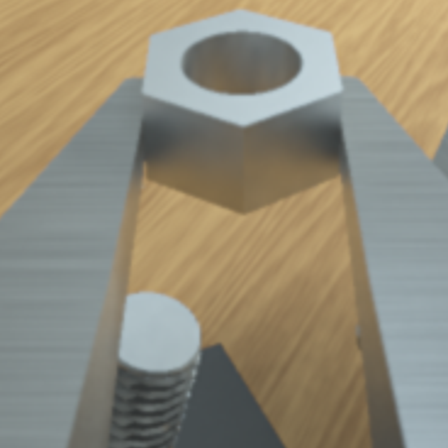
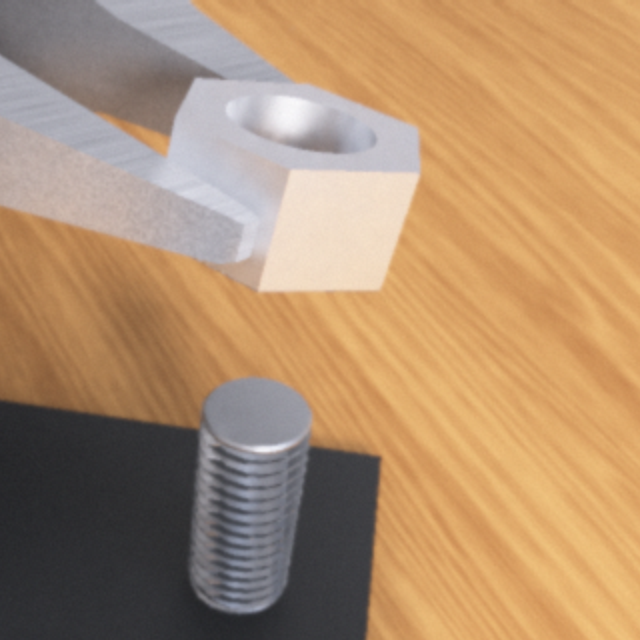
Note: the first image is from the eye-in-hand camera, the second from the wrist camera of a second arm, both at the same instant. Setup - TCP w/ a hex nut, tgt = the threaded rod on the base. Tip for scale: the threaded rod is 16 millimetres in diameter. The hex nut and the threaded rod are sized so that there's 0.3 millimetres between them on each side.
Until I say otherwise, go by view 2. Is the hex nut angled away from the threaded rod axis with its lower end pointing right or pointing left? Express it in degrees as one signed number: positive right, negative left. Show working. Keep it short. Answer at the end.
Lower end at (270, 238)
10 mm back along its center line: (292, 155)
If it were straight, that would be at (279, 160)
The difference has a component of 12.8 px right
At about 9.26 px/mm, that's 12.8 / 9.26 = 1.4 mm
Its back end leans asin(1.4 / 10) = 8° that way, so its lower end points left
=> -8
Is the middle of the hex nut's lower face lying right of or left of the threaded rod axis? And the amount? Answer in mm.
0.9 mm left
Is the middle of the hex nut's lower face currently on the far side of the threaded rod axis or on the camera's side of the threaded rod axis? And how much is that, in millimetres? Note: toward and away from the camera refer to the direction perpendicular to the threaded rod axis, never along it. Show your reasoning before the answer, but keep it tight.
View 2: lower end at (270, 238), threaded rod at (257, 411)
View 1: lower end at (242, 146), threaded rod at (152, 330)
Let g be the gap along the axis, d the offset away from view 2's camera, and s the offset to the right in view 2
s ≈ -0.9 mm
In view 2 it looks 19.8 mm out along the axis: 0.74 g + 0.67 d = 19.8
In view 1 it looks 25.5 mm out along the axis: 0.69 g - 0.46 d + 0.55 s = 25.5
Solving: g = 33.0 mm, d = -6.9 mm
=> 6.9 mm to the camera's side
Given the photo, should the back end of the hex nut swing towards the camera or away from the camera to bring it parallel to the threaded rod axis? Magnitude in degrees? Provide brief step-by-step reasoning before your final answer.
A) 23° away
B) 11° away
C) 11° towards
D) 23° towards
If it were straight, the hex nut would be seen about 56° from end-on
It's seen about 67° from end-on
Its back end leans 67 - 56 = 11° away from the camera, so its lower end points towards the camera
=> C
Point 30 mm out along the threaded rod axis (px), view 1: (193, 168)
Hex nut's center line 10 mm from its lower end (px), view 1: (241, 84)
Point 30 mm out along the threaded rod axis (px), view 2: (279, 227)
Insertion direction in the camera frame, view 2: [0.02, 0.70, 0.71]
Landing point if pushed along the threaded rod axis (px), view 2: (246, 444)
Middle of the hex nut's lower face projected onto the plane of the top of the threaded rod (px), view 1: (194, 321)
